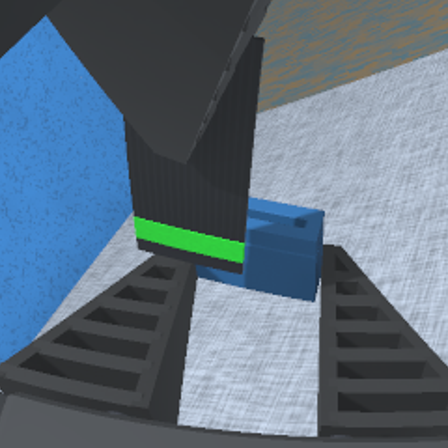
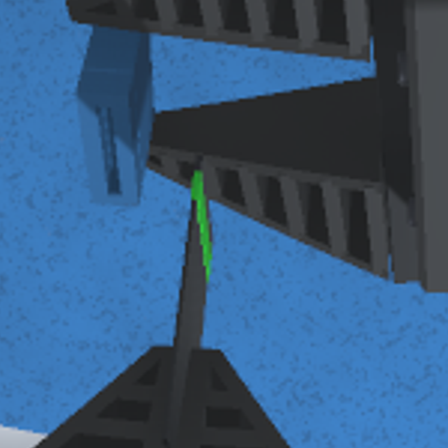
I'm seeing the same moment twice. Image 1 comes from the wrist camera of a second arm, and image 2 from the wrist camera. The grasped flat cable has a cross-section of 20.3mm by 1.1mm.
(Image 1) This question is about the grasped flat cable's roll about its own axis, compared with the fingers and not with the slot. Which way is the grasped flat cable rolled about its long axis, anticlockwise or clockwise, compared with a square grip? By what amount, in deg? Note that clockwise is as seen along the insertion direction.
4° anticlockwise
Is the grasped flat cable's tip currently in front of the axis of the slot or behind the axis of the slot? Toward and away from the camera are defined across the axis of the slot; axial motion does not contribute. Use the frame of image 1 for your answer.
in front
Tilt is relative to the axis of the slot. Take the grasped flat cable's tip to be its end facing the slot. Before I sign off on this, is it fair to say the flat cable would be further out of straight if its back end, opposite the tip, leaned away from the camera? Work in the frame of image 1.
No
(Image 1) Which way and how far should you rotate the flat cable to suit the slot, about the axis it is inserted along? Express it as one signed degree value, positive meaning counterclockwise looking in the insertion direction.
-4°
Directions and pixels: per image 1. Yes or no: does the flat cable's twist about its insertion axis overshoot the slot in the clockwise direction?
No
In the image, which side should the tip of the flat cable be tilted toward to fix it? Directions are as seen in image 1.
Right
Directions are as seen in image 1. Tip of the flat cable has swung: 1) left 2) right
1
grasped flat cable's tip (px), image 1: (189, 260)
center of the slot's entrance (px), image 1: (254, 213)
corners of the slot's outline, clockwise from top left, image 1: (206, 199), (306, 219), (304, 227), (203, 206)
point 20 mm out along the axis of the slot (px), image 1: (249, 143)
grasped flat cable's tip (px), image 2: (205, 199)
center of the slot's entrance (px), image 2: (108, 153)
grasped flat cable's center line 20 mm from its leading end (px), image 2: (194, 289)
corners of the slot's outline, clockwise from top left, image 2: (96, 107), (109, 108), (120, 194), (107, 193)
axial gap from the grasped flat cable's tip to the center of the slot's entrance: 1.7 mm
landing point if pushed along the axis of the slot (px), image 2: (205, 191)
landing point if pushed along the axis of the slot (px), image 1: (190, 265)
